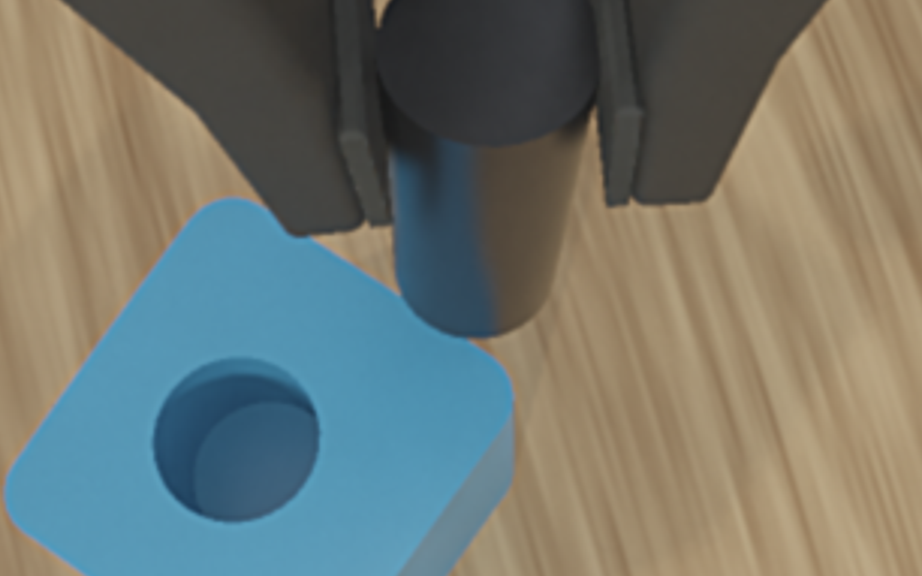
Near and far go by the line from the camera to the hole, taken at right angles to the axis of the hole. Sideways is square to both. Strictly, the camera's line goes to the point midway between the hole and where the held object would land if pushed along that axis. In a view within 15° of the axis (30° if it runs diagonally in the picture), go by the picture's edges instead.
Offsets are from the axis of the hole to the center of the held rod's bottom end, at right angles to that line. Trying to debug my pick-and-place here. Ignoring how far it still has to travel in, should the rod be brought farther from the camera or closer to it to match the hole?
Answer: Closer
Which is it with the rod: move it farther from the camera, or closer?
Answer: Move it closer to the camera, 7.4 mm.
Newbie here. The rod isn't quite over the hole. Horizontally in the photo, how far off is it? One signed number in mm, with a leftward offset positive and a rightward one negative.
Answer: -30.9 mm
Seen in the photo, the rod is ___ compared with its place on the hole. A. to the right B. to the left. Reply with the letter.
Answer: A
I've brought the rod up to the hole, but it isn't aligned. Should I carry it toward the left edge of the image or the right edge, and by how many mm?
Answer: The left edge, 30.9 mm
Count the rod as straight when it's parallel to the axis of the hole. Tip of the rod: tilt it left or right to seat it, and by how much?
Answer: Right by 3°
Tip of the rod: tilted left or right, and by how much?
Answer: Left by 3°
